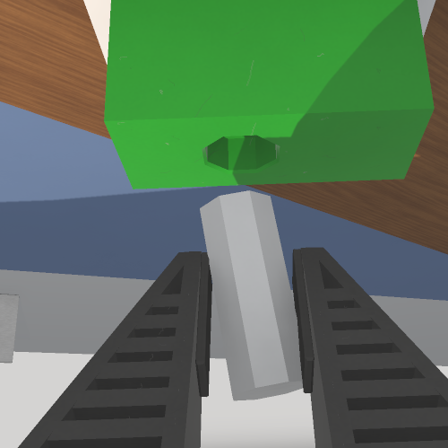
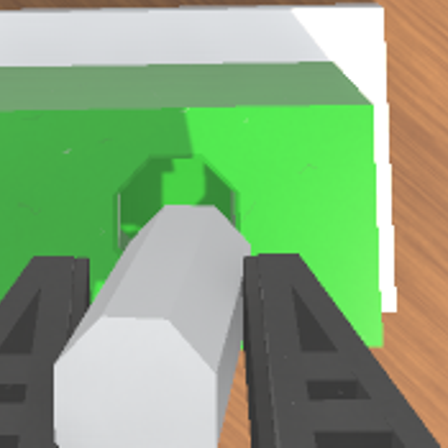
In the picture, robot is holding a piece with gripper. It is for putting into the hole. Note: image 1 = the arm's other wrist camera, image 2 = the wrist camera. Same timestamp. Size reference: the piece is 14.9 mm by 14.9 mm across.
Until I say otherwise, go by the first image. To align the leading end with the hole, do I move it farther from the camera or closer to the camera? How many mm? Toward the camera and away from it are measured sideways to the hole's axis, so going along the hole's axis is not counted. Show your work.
The first image: leading end at (235, 208), hole at (241, 155)
The second image: leading end at (190, 270), hole at (176, 221)
Let g be the gap along the axis, d the offset away from the first image's camera, and s the offset to the right in the first image
s ≈ -1.6 mm
In the first image it looks 11.0 mm out along the axis: 0.87 g + 0.49 d = 11.0
In the second image it looks 5.5 mm out along the axis: 0.26 g - 0.96 d - 0.05 s = 5.5
Solving: g = 13.7 mm, d = -1.9 mm
=> farther, 1.9 mm

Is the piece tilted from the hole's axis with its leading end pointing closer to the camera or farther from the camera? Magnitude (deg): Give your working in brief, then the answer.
If it were straight, the piece would be seen about 65° from end-on
It's seen about 66° from end-on
Its rear end leans 66 - 65 = 1° farther from the camera, so its leading end points closer to the camera
=> closer, 1°

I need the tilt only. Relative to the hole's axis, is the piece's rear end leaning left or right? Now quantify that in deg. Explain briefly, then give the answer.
Leading end at (235, 208)
30 mm back along its center line: (262, 346)
If it were straight, that would be at (239, 348)
The difference has a component of 23.4 px right
At about 5.12 px/mm, that's 23.4 / 5.12 = 4.6 mm
Its rear end leans asin(4.6 / 30) = 9° that way, so its leading end points left
=> right, 9°

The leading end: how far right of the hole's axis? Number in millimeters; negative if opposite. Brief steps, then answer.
Leading end at (235, 208), hole at (241, 155)
Gap along the axis ≈ 13.7 mm
Pushed straight in, it lands at (234, 151)
Its miss has a component of 7.2 px left
Scale that way ≈ 4.52 px/mm
Offset = 7.2 / 4.52 = 1.6 mm
=> -1.6
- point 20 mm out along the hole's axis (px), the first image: (243, 239)
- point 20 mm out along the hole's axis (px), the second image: (178, 269)
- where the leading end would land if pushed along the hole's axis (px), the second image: (188, 236)
